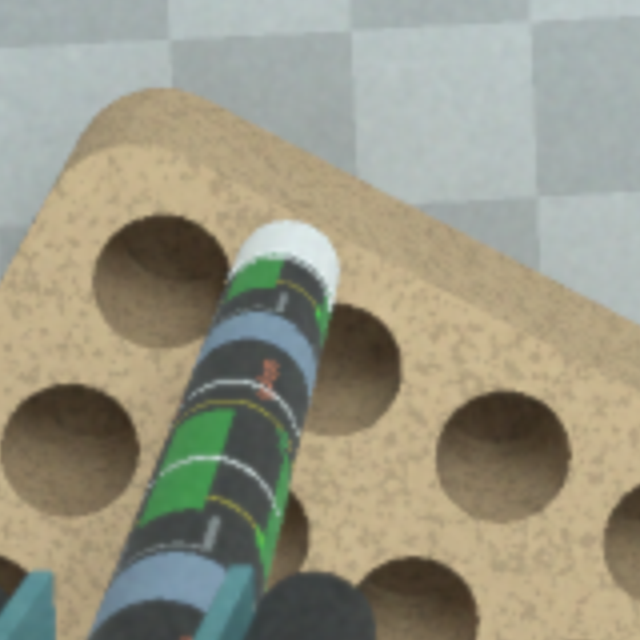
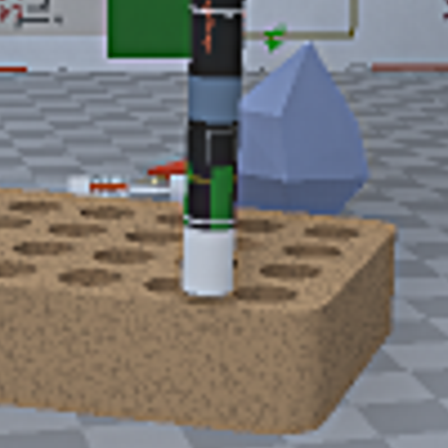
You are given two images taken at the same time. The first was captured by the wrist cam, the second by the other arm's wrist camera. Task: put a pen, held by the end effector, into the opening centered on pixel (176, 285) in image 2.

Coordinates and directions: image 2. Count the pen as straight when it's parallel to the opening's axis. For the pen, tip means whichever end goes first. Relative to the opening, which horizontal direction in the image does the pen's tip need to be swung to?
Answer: Right

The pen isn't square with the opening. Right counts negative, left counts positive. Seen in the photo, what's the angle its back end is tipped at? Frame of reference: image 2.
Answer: -2°

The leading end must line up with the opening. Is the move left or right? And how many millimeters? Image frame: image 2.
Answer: Left, 6.2 mm

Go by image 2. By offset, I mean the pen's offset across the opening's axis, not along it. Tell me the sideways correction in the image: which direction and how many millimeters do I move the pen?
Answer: Left, 6.2 mm

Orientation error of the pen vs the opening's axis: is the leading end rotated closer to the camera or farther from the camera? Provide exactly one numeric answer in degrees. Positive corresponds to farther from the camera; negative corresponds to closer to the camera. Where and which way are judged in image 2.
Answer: 2

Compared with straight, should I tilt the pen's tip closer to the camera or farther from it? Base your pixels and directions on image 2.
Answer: Closer to the camera.

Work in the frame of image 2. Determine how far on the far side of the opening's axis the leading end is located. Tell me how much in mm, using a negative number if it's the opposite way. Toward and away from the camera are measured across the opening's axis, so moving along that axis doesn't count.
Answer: -9.6

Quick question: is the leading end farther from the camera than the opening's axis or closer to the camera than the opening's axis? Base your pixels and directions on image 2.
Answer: Closer
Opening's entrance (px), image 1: (334, 370)
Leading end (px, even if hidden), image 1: (287, 269)
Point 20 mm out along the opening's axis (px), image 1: (326, 437)
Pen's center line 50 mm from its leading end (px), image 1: (240, 419)
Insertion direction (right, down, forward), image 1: [-0.08, -0.07, 0.99]
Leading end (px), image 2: (206, 292)
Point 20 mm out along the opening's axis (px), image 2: (176, 191)
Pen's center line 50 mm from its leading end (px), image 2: (216, 44)
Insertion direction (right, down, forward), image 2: [-0.04, 0.96, 0.28]
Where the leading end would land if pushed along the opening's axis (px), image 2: (206, 298)
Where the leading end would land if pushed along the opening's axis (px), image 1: (288, 266)
